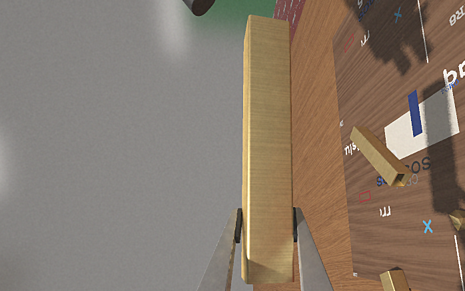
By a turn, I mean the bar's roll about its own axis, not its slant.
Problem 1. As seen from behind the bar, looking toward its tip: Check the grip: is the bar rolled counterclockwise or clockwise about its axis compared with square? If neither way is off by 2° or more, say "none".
clockwise

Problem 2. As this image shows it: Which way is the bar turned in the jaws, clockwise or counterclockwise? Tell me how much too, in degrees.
clockwise, 14°

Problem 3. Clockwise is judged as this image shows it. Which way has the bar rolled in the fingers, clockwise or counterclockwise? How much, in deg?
clockwise, 14°

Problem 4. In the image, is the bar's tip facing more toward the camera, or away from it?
away
